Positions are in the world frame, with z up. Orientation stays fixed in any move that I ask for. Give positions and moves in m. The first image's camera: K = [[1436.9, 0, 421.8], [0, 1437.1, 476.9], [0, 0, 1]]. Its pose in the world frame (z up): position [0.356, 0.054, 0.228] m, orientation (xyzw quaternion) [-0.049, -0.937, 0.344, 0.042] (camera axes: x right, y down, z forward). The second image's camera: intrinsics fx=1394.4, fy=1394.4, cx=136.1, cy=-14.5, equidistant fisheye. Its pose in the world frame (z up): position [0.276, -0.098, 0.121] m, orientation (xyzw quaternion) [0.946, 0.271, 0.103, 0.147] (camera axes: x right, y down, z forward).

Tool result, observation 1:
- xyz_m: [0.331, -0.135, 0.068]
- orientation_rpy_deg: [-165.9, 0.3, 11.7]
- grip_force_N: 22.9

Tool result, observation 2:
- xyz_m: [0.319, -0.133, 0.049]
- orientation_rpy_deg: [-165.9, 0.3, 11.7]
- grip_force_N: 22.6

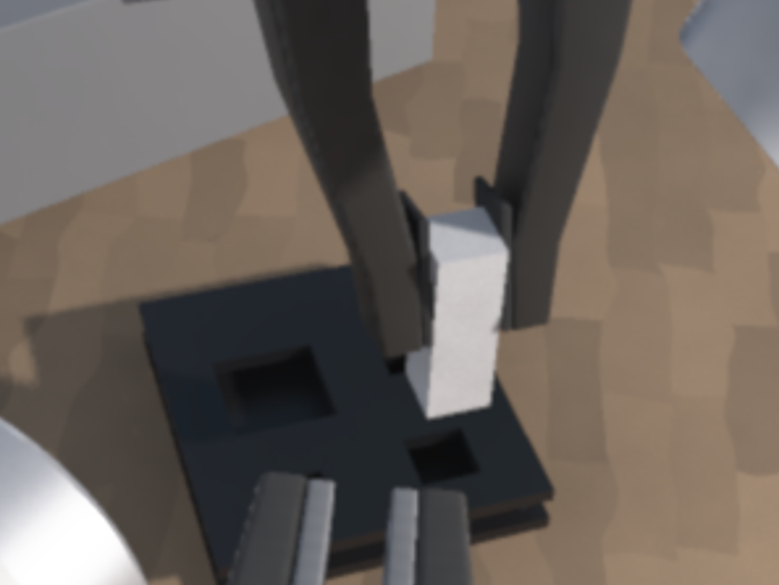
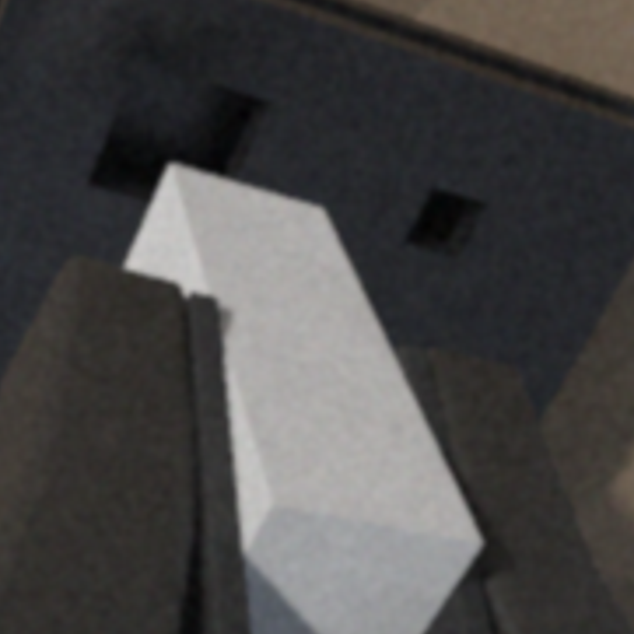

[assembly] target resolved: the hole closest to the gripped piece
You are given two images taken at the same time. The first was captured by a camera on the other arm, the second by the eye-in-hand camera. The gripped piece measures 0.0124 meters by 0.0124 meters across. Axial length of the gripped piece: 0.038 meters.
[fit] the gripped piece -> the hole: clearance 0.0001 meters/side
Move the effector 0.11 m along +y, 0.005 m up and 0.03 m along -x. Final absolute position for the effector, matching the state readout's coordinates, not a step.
[0.289, -0.023, 0.054]
